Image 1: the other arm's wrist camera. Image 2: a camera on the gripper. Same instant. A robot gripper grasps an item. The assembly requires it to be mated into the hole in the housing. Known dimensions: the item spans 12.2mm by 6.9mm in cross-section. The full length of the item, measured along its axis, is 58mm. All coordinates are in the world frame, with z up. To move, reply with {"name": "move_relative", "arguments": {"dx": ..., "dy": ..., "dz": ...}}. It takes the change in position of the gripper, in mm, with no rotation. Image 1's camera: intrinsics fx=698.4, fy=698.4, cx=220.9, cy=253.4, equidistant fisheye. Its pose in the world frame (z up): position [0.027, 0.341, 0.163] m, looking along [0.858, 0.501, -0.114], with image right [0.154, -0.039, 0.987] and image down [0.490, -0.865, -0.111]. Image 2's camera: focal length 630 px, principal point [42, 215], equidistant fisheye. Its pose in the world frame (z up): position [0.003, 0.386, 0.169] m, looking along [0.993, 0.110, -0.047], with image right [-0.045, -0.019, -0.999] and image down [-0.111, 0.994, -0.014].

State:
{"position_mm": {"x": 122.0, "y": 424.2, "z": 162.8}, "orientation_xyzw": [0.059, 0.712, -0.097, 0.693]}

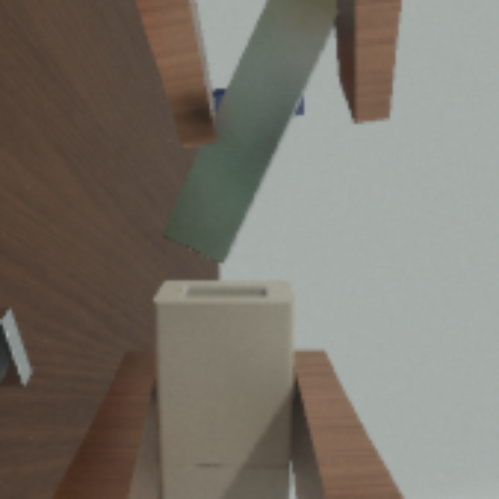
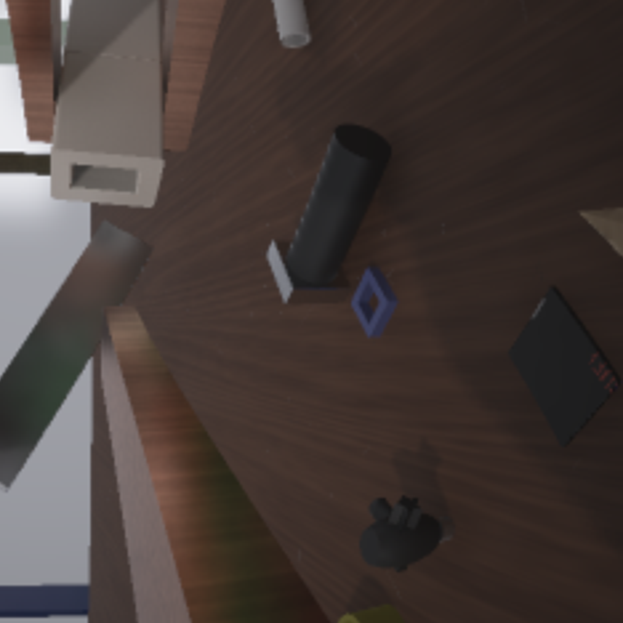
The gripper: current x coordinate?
122.0
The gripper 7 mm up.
{"name": "move_relative", "arguments": {"dx": 0.0, "dy": 0.0, "dz": 7.0}}
